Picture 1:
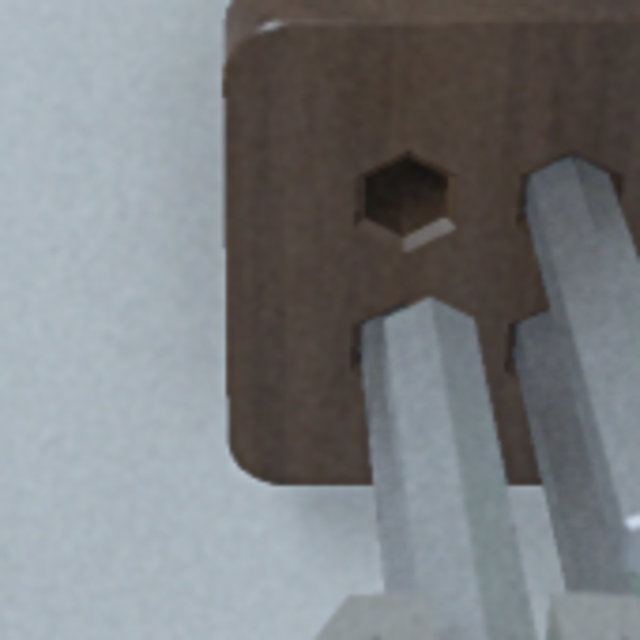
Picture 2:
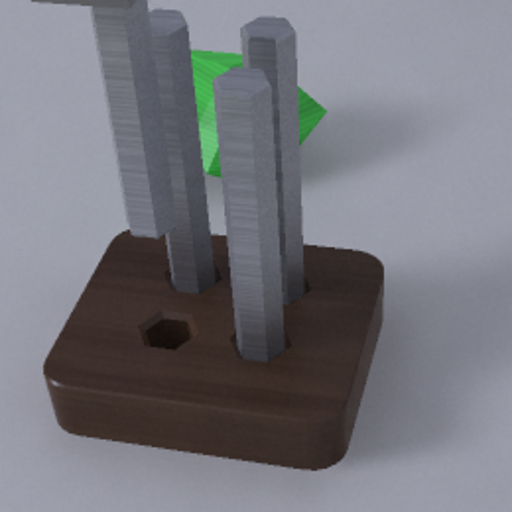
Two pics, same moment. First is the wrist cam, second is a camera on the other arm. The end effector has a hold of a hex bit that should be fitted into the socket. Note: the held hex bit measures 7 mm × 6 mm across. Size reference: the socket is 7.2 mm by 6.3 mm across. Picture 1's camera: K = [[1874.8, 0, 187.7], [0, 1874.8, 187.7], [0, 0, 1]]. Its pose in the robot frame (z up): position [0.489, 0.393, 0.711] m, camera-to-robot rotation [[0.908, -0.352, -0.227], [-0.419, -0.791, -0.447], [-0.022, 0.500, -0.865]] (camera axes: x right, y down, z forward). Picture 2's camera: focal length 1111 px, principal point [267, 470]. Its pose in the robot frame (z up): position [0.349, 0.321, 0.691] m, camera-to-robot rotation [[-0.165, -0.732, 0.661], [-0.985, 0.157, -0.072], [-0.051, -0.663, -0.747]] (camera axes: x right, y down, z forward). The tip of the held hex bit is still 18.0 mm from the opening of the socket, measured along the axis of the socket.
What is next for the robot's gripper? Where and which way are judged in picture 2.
It's lined up and straight, so push it straight in.
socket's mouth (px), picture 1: [406, 202]
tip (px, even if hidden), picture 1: [427, 336]
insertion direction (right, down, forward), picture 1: [0.02, -0.50, 0.87]
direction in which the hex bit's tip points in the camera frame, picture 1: [0.02, -0.50, 0.87]
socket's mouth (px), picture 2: [168, 329]
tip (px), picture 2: [152, 225]
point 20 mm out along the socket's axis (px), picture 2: [150, 212]
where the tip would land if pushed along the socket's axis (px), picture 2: [168, 329]
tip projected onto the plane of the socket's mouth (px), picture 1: [406, 202]
